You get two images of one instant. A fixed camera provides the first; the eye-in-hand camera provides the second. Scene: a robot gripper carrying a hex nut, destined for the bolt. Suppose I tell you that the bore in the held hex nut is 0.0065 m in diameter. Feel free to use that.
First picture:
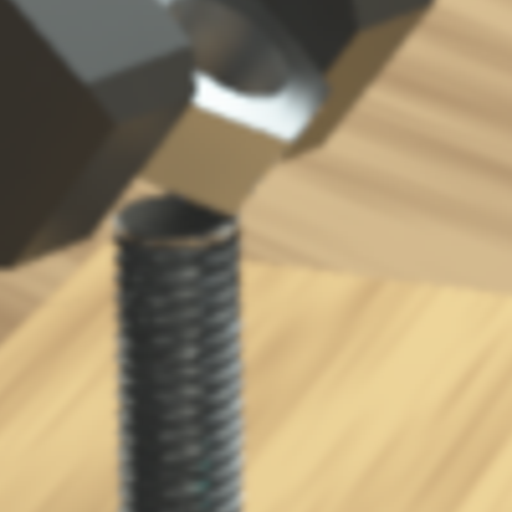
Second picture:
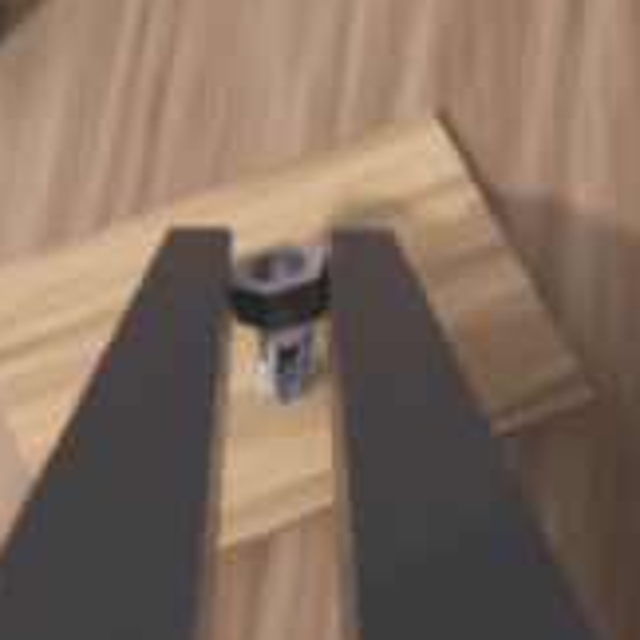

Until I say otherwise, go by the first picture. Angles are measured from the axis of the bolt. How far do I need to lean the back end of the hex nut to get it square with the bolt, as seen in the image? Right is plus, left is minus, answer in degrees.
-31°
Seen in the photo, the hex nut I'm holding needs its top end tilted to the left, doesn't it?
Yes
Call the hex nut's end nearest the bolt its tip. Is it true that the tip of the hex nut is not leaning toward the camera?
Yes
